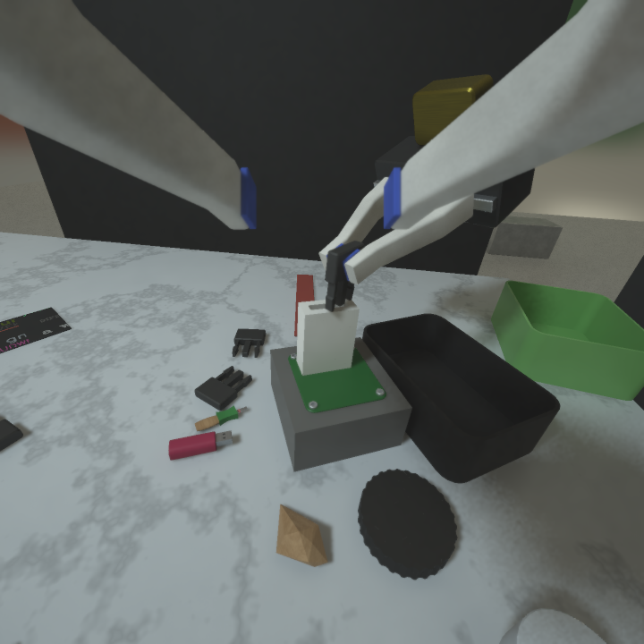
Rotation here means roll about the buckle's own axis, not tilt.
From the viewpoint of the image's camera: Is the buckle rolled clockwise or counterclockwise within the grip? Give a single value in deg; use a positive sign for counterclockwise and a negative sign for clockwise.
13

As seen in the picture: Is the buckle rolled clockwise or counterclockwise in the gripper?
counterclockwise

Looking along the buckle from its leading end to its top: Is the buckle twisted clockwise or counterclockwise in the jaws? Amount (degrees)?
13° clockwise

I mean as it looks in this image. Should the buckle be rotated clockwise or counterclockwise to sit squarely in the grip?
clockwise
